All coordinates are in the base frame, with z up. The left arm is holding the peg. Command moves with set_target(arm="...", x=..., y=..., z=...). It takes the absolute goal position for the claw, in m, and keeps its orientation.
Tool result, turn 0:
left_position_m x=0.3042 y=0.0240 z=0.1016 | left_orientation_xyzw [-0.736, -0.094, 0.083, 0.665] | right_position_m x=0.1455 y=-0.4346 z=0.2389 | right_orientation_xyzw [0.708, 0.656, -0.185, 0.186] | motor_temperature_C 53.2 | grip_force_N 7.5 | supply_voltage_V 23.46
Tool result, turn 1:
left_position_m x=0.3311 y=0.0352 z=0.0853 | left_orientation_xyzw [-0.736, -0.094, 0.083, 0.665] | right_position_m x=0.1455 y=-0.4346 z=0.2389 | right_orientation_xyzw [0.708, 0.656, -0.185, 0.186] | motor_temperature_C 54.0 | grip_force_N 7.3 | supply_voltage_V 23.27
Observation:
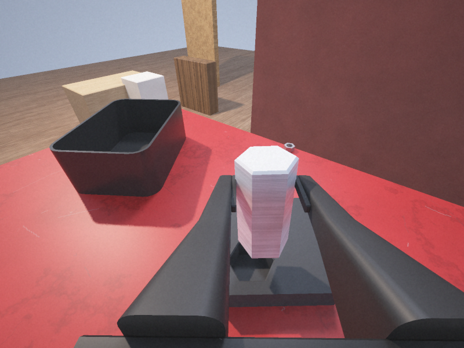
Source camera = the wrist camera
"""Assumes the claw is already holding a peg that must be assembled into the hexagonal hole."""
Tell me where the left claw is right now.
x=0.3311 y=0.0352 z=0.0853
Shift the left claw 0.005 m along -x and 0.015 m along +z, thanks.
set_target(arm="left", x=0.3261, y=0.0352, z=0.1003)
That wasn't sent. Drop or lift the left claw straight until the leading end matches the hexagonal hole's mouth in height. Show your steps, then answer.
Now at x=0.3311 y=0.0352 z=0.0853
Move by x=0.0000 y=0.0000 z=-0.0228
x: 0.3311 + 0.0000 = 0.3311
y: 0.0352 + 0.0000 = 0.0352
z: 0.0853 - 0.0228 = 0.0625
Final answer: set_target(arm="left", x=0.3311, y=0.0352, z=0.0625)
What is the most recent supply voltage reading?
23.27 V
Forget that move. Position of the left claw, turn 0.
x=0.3042 y=0.0240 z=0.1016
